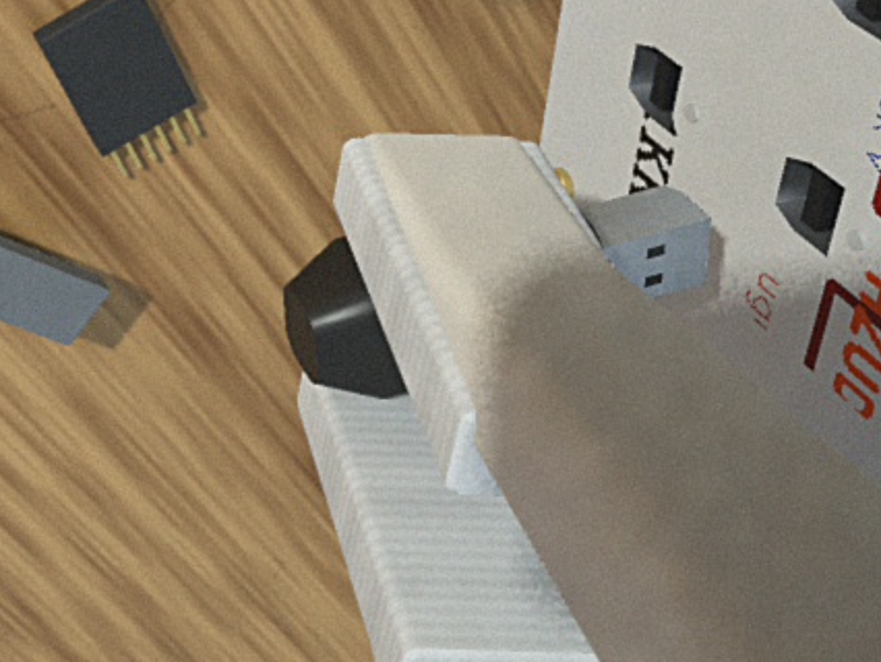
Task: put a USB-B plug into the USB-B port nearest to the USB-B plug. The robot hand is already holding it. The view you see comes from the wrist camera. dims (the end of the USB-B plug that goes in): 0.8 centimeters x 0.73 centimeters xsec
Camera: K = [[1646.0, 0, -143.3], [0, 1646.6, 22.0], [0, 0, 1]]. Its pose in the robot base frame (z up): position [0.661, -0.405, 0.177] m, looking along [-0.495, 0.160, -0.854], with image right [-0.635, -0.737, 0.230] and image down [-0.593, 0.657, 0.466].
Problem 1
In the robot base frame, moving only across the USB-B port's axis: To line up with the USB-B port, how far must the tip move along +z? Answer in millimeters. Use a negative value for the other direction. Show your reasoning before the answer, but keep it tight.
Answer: Move down in the image ≈ 0.0 mm, along [-0.59, 0.43, 0.68]
Move farther from the camera ≈ 0.0 mm, along [-0.55, 0.41, -0.73]
z: 0.0 × 0.68 + 0.0 × -0.73 = 0.0 mm
Answer: 0.0
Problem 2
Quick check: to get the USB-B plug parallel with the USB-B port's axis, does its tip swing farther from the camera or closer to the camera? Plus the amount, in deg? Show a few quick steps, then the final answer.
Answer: Tip at (686, 228)
30 mm back along its center line: (396, 308)
If it were straight, that would be at (405, 290)
The difference has a component of 15.8 px farther from the camera
At about 4.67 px/mm, that's 15.8 / 4.67 = 3.4 mm
Its back end leans asin(3.4 / 30) = 7° that way, so its tip points closer to the camera
Answer: 7° farther
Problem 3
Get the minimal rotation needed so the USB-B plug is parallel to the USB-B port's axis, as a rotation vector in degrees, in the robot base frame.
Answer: [2, -2, -6]
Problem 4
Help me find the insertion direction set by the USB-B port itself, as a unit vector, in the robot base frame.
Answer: [-0.59, -0.80, 0.00]
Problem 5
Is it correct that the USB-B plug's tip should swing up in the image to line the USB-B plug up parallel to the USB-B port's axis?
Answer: No
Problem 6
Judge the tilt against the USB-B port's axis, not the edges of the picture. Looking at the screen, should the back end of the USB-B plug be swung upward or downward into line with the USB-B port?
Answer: upward
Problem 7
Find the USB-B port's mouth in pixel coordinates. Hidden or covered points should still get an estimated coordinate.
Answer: (807, 201)
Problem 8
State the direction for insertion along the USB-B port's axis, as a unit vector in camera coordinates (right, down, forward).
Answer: [0.97, -0.18, 0.17]
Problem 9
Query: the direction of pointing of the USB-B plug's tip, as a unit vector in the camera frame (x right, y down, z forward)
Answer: [0.97, -0.25, 0.07]
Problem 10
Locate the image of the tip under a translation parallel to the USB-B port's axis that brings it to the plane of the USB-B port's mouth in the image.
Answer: (807, 201)
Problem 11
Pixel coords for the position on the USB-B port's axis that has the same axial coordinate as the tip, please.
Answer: (686, 228)
